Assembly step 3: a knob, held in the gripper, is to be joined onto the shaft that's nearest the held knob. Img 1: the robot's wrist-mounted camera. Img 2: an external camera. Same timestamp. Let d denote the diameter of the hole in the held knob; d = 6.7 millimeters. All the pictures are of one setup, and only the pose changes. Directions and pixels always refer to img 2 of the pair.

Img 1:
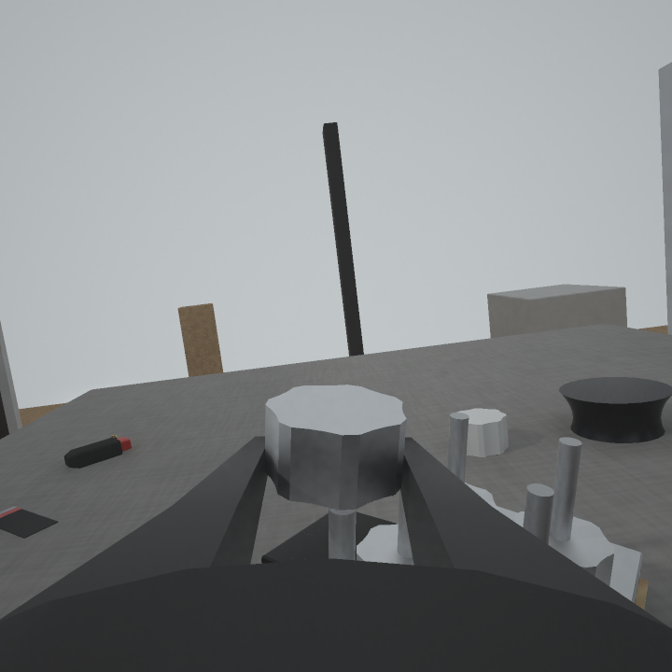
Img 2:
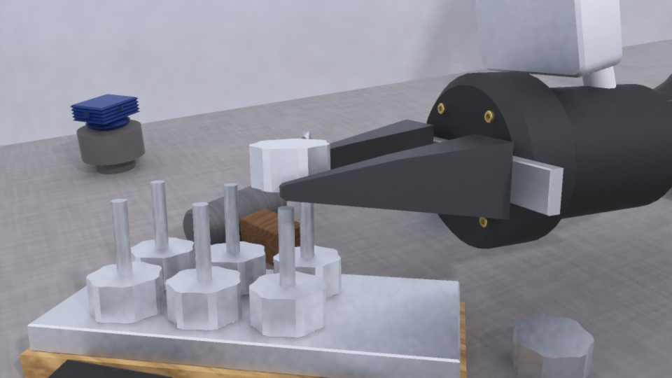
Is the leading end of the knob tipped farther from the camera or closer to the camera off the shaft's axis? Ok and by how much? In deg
Closer, 2°

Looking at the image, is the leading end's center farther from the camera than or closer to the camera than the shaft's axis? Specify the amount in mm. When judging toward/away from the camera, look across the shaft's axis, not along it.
Closer, 1.3 mm

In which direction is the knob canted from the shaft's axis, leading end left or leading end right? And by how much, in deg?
Right, 1°
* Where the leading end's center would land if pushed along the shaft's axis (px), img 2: (291, 208)

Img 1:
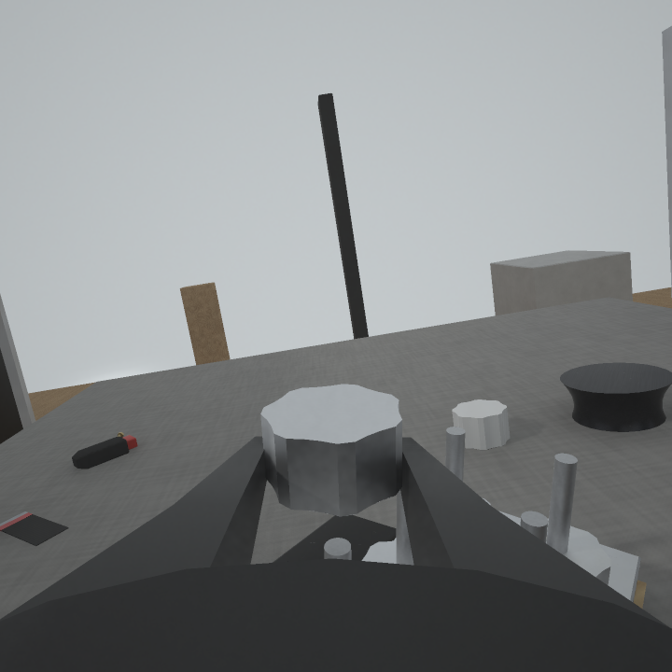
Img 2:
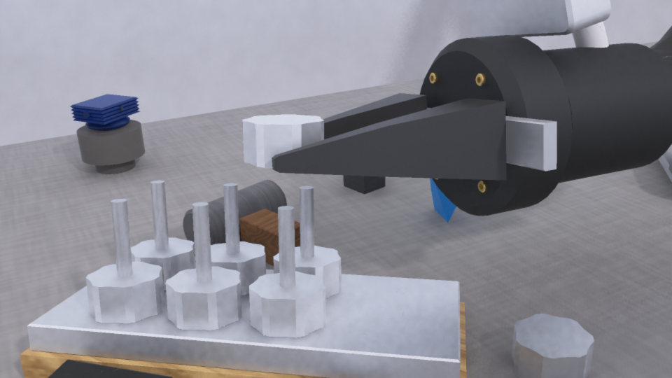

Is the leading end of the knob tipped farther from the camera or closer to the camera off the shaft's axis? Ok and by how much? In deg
0°

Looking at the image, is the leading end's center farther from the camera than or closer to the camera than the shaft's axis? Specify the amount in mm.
0.0 mm

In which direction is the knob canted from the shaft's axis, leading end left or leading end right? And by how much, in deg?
0°
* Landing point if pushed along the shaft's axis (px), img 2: (285, 208)

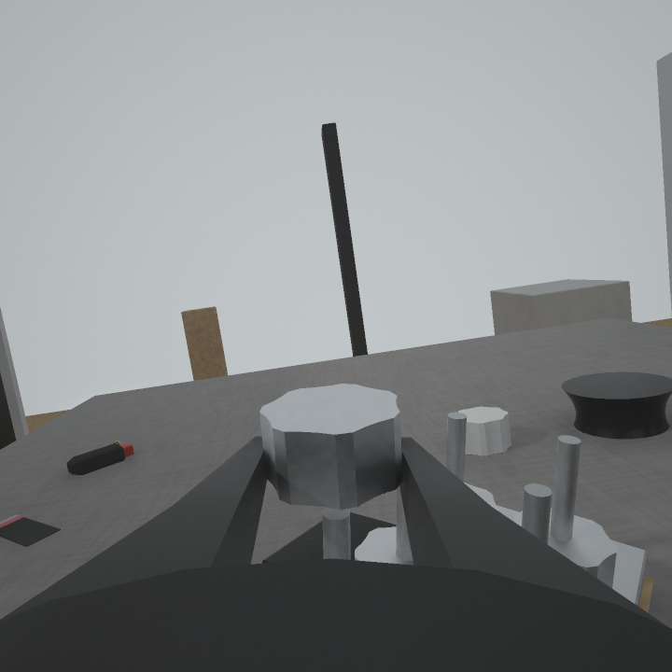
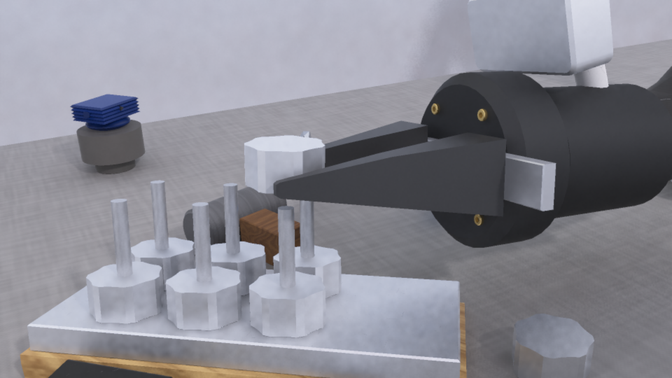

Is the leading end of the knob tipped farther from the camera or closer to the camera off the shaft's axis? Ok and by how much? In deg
Farther, 3°

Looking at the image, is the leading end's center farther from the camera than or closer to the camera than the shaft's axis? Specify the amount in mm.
0.0 mm

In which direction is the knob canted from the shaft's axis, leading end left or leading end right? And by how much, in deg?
Left, 1°
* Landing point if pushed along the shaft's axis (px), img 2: (286, 208)

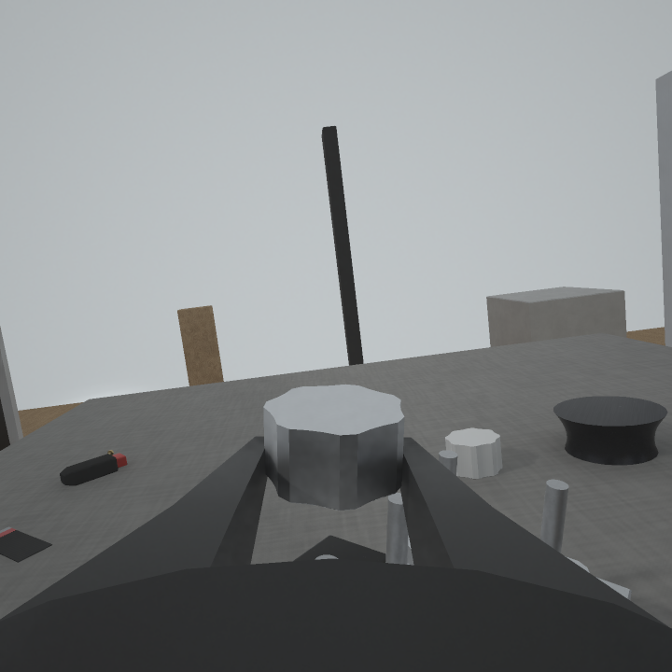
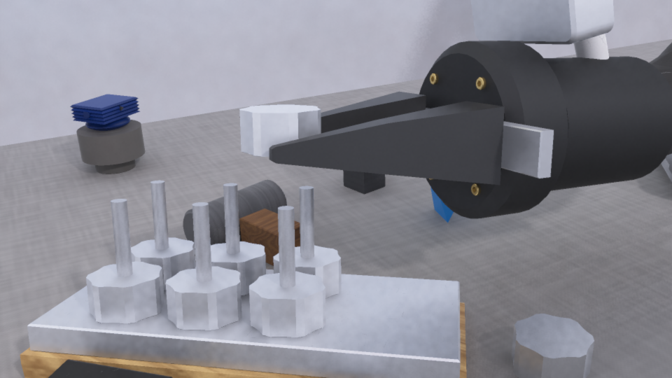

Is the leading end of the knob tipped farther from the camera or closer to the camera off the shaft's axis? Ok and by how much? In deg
0°

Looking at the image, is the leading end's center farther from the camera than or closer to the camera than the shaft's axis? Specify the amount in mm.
Farther, 1.4 mm

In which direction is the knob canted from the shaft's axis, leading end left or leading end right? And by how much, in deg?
0°
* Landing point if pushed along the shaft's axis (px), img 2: (283, 207)

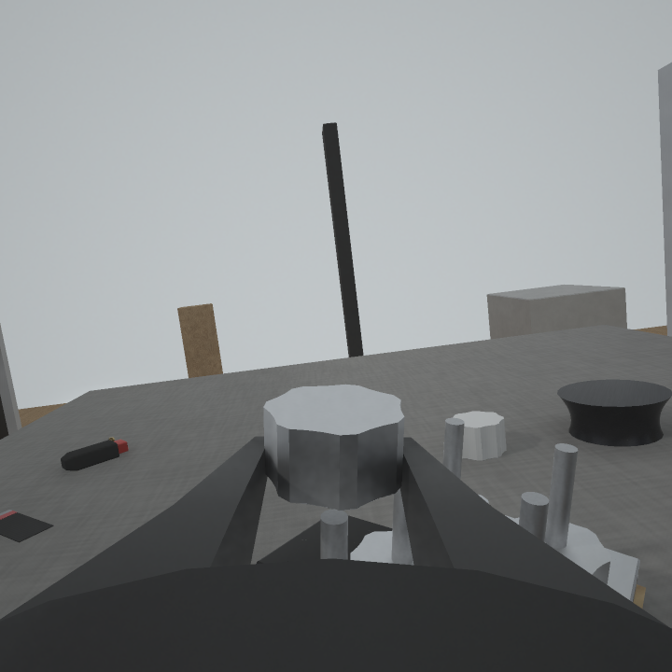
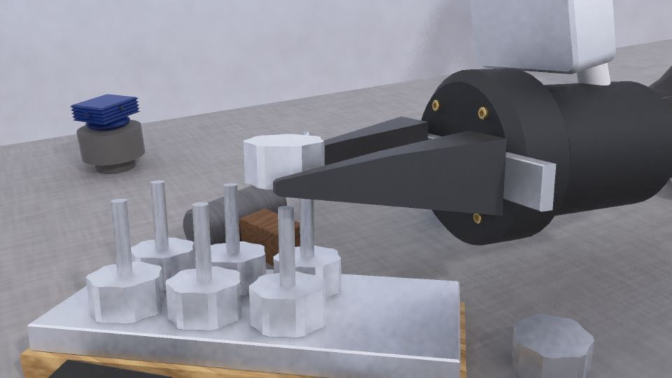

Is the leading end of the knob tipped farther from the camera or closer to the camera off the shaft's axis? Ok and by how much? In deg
0°

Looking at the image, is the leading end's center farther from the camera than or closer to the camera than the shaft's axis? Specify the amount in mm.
0.0 mm

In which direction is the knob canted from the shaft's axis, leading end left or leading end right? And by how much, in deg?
0°
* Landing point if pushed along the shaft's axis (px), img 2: (285, 208)

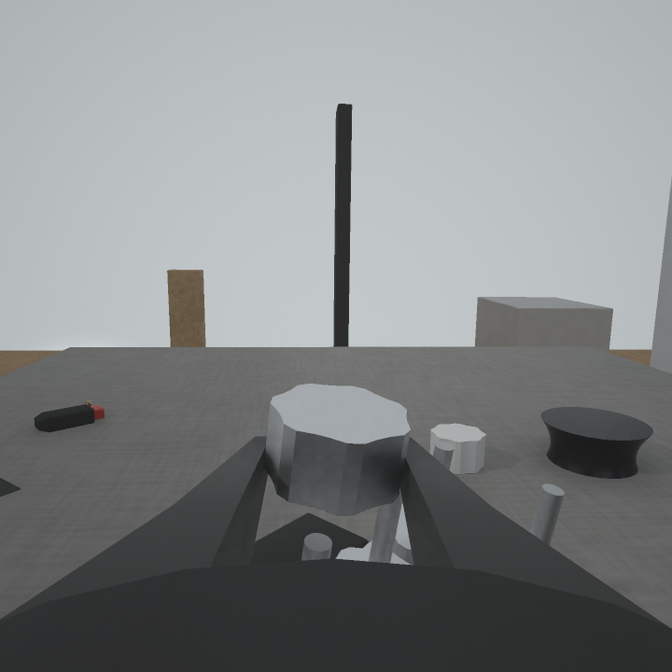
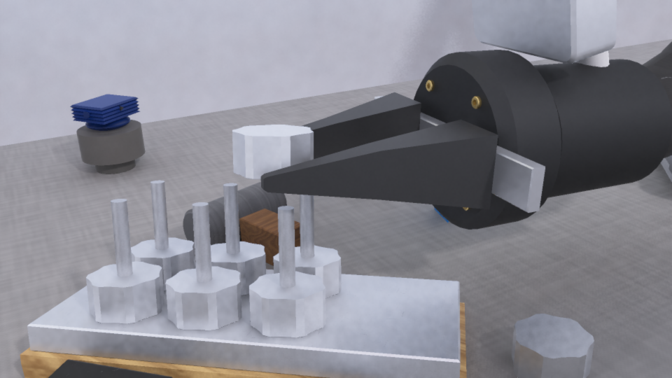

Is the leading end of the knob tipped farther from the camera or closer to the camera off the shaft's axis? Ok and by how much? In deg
Farther, 1°

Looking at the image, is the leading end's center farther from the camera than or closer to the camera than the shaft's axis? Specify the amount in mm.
Closer, 0.2 mm

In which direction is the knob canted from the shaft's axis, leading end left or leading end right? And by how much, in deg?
Left, 1°
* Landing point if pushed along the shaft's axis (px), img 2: (275, 208)
